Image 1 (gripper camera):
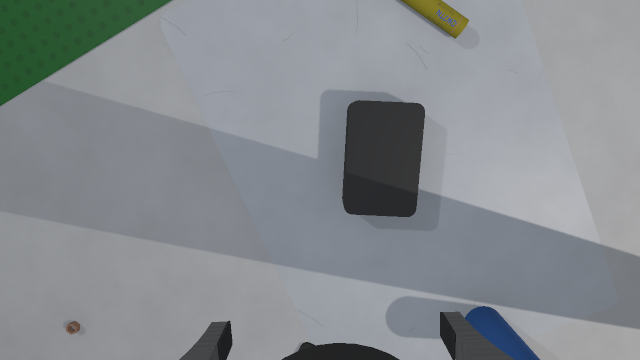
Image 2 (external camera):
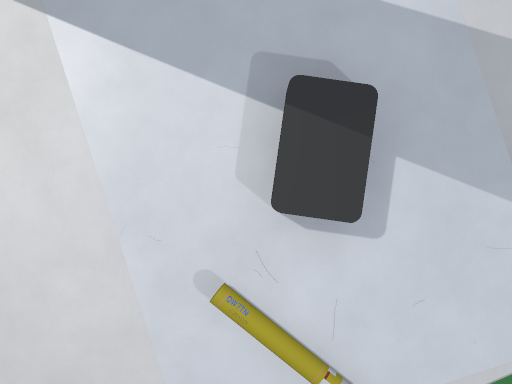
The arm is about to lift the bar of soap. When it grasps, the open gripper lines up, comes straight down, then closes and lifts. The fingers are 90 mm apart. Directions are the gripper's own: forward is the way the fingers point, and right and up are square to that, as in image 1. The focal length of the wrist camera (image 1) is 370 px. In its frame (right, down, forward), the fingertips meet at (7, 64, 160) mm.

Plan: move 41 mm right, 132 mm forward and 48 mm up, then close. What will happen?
The fingers miss it, and close on air.

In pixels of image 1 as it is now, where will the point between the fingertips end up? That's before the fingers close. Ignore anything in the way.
(381, 170)

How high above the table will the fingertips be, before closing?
32 mm

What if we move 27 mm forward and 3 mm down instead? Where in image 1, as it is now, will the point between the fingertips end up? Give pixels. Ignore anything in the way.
(333, 302)

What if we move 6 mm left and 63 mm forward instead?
(322, 270)

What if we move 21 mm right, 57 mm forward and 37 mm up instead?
(366, 210)
